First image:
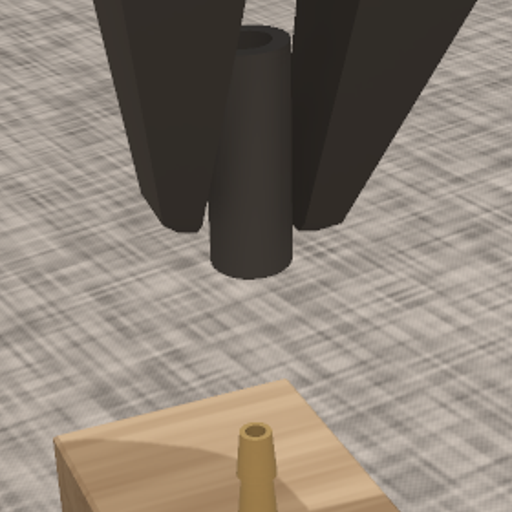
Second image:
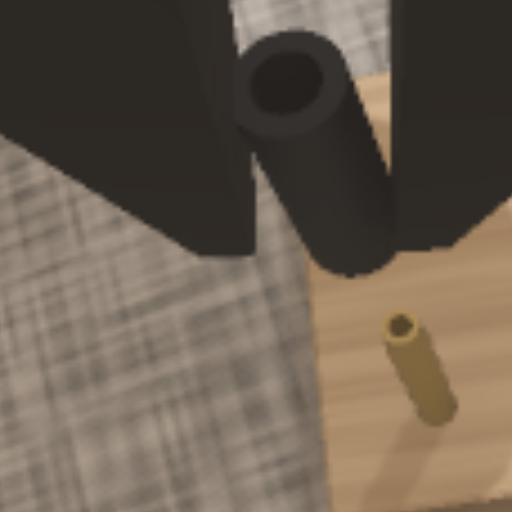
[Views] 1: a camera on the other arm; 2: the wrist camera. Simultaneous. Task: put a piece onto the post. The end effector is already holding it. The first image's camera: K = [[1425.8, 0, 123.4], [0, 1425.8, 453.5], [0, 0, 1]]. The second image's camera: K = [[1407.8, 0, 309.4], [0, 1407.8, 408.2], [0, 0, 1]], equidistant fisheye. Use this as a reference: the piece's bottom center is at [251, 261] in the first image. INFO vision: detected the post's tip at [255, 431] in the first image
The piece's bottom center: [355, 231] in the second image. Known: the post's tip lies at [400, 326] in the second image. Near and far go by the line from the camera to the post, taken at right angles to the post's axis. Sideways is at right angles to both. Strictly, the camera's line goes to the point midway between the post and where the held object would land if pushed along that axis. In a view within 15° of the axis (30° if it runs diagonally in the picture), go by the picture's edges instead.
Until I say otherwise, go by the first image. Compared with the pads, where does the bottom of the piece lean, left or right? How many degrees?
10° right

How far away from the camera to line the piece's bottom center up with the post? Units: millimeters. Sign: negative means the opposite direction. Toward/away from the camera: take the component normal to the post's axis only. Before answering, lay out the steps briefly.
The first image: bottom at [251, 261], post at [255, 431]
The second image: bottom at [355, 231], post at [400, 326]
Let g be the gap along the axis, d the offset away from the first image's camera, and s the offset to the right in the first image
s ≈ 0.0 mm
In the first image it looks 19.1 mm out along the axis: 0.83 g + 0.56 d = 19.1
In the second image it looks 0.0 mm across the axis (right is positive): 0.62 d + 0.78 s = 0.0
Solving: g = 23.0 mm, d = 0.0 mm
=> 0.0

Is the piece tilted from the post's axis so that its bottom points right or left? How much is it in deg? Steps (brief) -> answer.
Bottom at [251, 261]
20 mm back along its center line: [246, 90]
If it were straight, that would be at [247, 90]
The difference has a component of 0.3 px left
At about 9.61 px/mm, that's 0.3 / 9.61 = 0.0 mm
Its rear end leans asin(0.0 / 20) = 0° that way
=> 0°

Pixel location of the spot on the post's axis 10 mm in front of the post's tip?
[253, 360]

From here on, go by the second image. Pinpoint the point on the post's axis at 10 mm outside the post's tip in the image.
[382, 288]

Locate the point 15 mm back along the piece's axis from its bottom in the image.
[318, 150]

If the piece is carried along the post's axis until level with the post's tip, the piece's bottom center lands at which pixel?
[400, 327]

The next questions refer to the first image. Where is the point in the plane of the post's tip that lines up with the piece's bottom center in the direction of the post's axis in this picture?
[255, 431]
